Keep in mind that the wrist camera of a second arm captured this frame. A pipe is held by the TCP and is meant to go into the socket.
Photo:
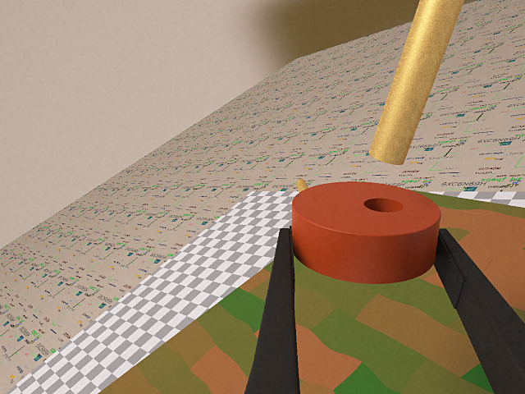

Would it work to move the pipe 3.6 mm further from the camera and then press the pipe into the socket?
Not yet. Swing the pipe's rear end 13° to the left, pivoting on its tip. Then make that move, and push it straight in.
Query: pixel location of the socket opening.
[383, 205]
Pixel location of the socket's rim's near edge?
[382, 212]
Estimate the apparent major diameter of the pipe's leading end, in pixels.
36 px
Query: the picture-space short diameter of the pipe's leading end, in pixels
10 px
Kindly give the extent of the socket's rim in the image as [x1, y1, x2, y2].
[363, 198, 403, 212]
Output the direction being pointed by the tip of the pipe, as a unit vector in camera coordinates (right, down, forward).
[-0.22, 0.89, 0.41]
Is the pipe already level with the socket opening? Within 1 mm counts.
No
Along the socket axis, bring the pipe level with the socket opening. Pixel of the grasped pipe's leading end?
[381, 208]
